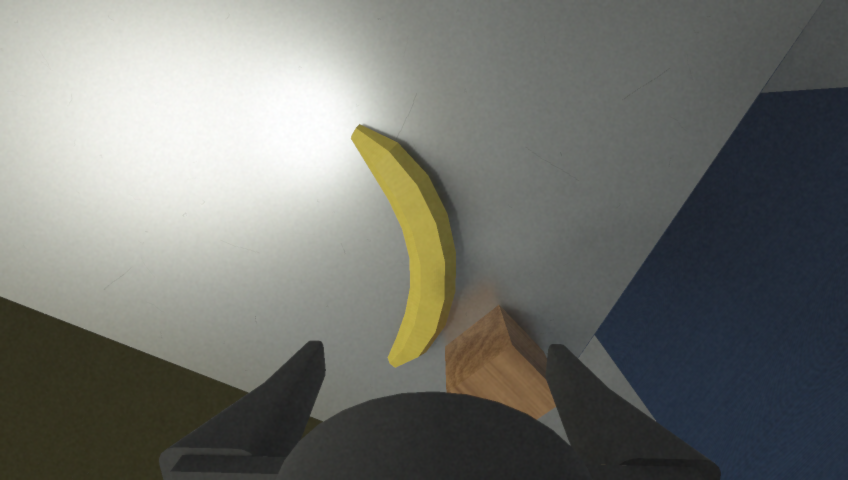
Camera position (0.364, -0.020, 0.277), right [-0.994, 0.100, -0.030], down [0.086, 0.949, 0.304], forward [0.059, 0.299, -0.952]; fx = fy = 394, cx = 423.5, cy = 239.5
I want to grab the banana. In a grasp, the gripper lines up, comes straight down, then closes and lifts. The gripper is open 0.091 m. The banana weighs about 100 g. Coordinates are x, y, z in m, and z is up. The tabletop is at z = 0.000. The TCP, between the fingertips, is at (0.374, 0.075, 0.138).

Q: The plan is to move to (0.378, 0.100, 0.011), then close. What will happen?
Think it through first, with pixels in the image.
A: Open fingertips: (371, 285) and (494, 286)
Their height above the table: 0.011 m
Way in: clear.
The fingers overlap it by 0.018 m from their tips.
Width at the pads: 0.033 m
Once gripped, the pads press on it about 5° from head-on.
Weight: about 100 g
Center of mass: (418, 256), 0.026 m horizontally from the middle of where it's gripped
The pads can hold that.
Answer: It's held firmly, and lifts cleanly.

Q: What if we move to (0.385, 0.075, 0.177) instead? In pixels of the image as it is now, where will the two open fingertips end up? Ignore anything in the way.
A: (258, 431) and (544, 437)

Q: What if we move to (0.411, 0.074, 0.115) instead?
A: (260, 332) and (452, 335)
